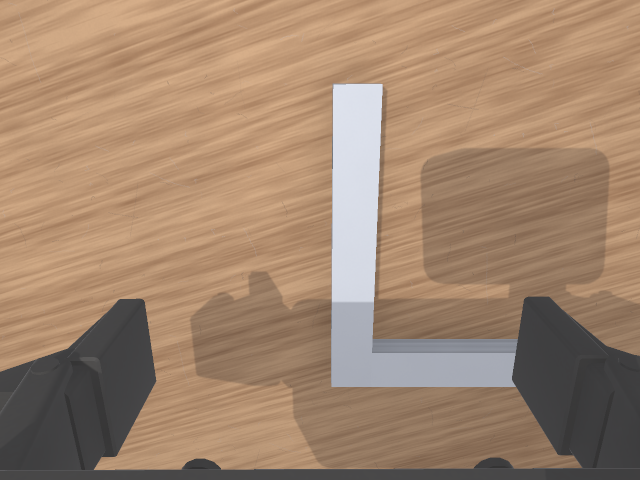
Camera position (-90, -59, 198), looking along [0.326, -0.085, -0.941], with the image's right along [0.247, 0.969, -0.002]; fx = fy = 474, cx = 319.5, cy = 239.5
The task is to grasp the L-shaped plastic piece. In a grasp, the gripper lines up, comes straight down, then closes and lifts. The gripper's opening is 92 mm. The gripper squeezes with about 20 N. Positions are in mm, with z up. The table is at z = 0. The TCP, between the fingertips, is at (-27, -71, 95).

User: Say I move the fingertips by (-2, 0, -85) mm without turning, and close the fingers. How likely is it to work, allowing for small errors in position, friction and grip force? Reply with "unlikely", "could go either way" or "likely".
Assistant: could go either way
